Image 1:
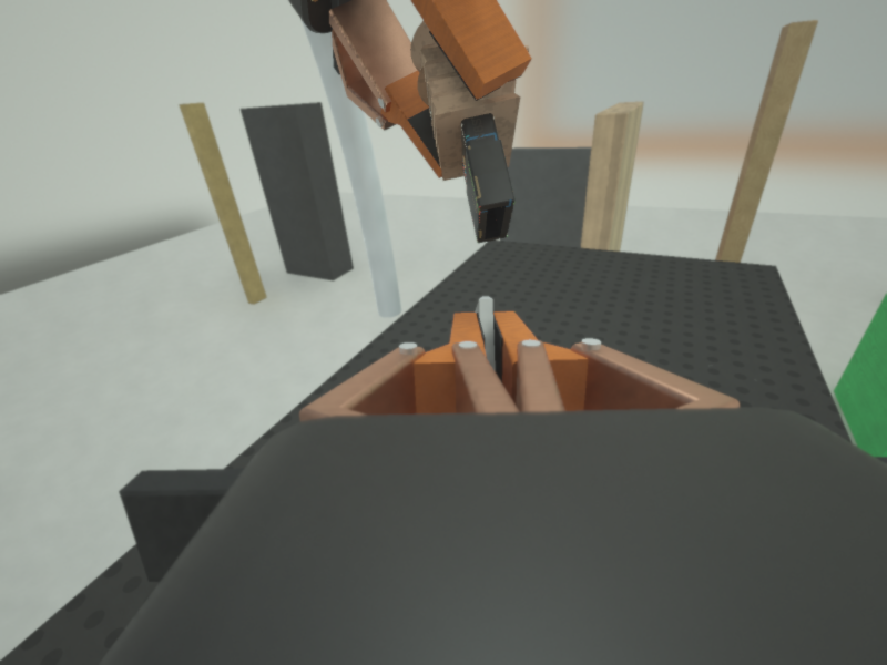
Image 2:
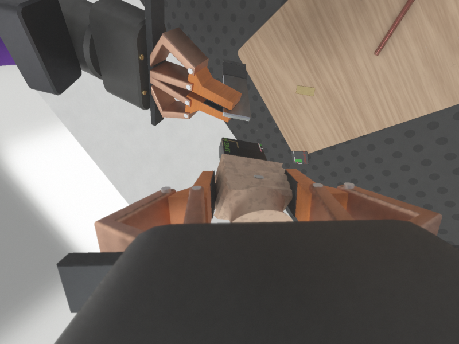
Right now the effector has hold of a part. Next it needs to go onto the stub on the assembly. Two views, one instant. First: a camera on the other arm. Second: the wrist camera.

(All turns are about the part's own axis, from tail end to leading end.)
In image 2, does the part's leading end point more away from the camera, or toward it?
away

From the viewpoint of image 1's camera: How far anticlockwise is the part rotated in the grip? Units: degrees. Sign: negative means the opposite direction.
17
